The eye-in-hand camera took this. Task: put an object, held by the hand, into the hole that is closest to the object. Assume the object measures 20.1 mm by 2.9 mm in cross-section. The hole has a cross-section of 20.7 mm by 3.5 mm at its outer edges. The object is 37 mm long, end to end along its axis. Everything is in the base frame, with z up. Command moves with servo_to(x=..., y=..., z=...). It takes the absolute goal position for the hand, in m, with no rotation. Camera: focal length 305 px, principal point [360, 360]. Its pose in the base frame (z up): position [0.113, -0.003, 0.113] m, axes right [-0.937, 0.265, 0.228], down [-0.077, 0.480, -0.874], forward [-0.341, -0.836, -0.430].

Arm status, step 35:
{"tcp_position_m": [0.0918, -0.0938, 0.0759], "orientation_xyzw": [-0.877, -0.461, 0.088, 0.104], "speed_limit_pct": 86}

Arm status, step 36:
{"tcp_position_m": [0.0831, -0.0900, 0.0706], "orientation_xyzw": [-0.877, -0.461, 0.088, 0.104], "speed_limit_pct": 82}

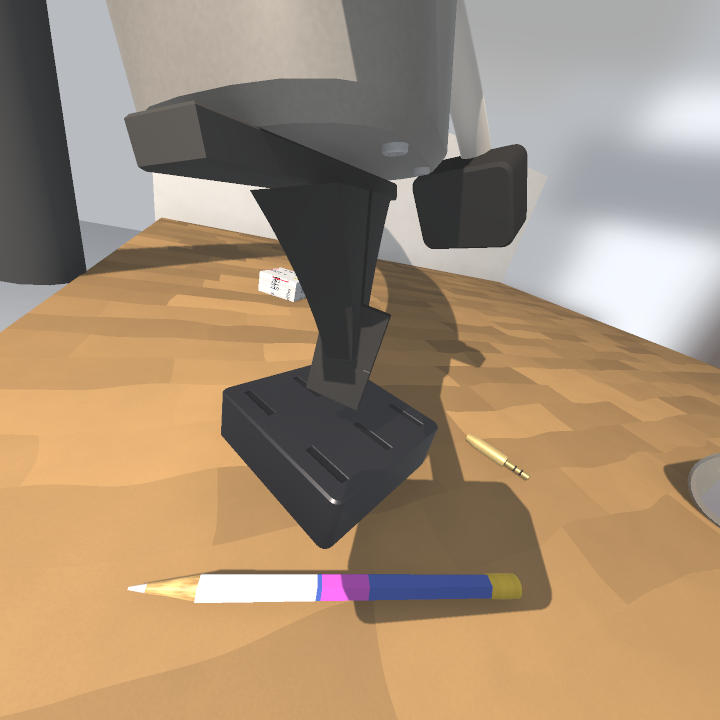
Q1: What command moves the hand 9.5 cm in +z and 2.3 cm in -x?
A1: servo_to(x=0.0601, y=-0.0900, z=0.1656)
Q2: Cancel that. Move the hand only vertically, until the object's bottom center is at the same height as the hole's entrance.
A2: servo_to(x=0.0831, y=-0.0900, z=0.0443)
